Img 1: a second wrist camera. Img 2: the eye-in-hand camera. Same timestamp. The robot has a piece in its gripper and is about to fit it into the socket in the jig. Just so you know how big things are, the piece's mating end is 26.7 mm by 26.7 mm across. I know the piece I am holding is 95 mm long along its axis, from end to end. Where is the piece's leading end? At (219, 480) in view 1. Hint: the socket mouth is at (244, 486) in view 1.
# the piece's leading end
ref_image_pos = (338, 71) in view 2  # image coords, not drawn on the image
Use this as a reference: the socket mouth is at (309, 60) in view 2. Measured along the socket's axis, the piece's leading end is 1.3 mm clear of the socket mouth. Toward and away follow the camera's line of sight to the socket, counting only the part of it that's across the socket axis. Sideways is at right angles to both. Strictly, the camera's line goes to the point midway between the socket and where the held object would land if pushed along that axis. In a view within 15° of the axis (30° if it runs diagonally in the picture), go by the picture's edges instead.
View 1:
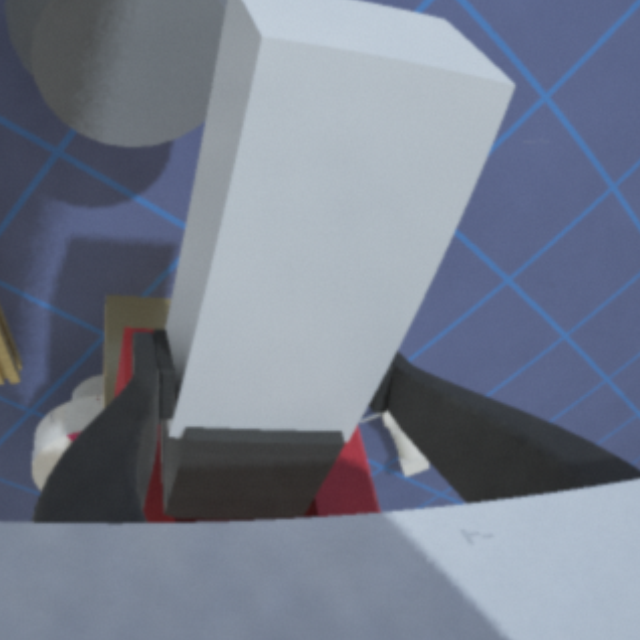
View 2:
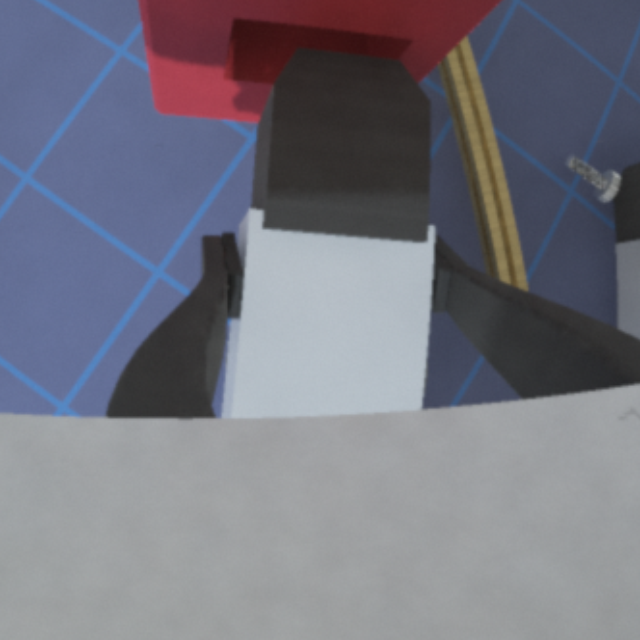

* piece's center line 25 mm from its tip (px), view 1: (248, 404)
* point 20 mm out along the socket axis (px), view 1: (269, 428)
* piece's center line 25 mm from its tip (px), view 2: (332, 204)
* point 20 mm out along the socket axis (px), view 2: (304, 166)
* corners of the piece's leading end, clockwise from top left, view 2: (297, 47), (400, 60), (372, 92), (283, 82)
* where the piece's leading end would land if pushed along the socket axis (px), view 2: (338, 65)
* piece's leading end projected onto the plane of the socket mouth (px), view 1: (218, 483)
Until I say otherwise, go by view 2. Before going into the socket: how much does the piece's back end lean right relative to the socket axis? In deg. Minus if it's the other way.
0
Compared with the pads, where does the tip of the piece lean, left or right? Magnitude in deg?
5° right
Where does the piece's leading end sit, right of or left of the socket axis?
right
